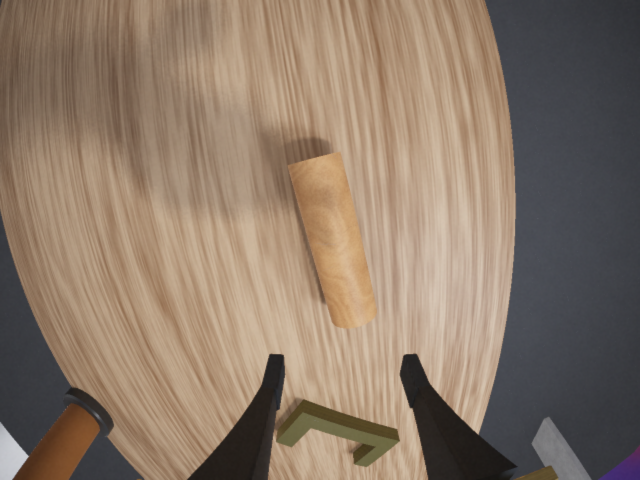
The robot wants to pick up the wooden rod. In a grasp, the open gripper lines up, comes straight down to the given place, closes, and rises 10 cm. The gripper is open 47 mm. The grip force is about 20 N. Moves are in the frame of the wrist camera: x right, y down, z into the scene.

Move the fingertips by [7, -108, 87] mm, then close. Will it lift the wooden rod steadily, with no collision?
No
